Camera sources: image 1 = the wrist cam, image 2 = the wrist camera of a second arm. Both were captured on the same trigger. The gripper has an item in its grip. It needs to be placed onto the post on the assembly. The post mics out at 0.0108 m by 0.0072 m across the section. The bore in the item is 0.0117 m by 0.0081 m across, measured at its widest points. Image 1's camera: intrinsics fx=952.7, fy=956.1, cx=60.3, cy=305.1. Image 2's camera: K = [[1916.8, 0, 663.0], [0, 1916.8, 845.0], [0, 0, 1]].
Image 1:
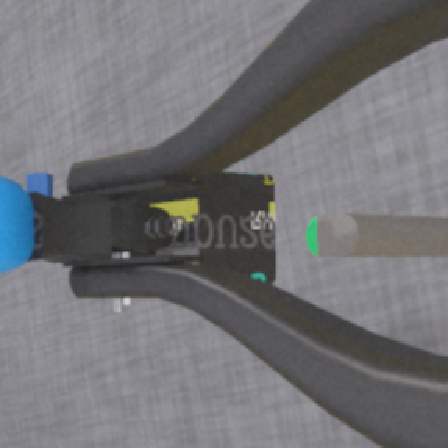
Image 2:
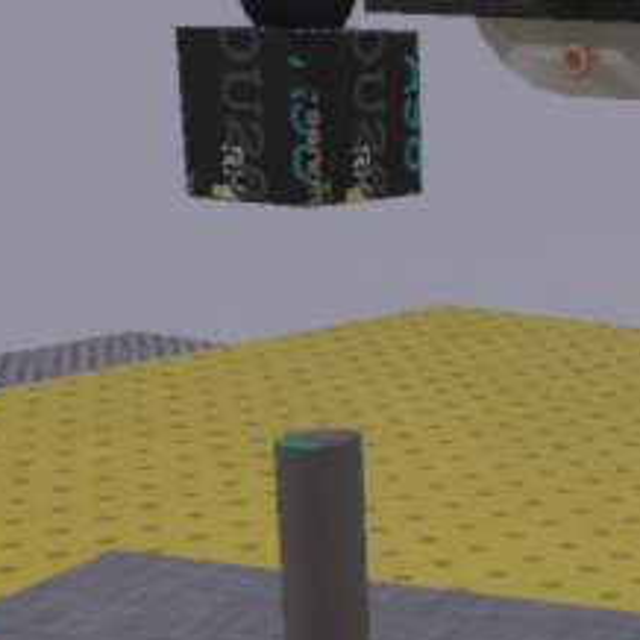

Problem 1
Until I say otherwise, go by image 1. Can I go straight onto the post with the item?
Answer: Yes. It's lined up and straight, so push it straight on.
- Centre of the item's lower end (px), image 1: (227, 233)
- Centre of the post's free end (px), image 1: (331, 235)
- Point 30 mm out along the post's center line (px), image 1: (202, 232)
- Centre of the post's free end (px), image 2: (318, 437)
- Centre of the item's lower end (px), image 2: (307, 195)
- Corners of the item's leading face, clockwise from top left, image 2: (181, 196), (305, 183), (426, 194), (309, 208)
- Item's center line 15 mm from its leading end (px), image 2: (299, 35)
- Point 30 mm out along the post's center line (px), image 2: (304, 140)
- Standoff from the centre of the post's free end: 25 mm
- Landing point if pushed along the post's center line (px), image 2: (318, 437)
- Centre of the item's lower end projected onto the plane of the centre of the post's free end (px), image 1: (331, 235)
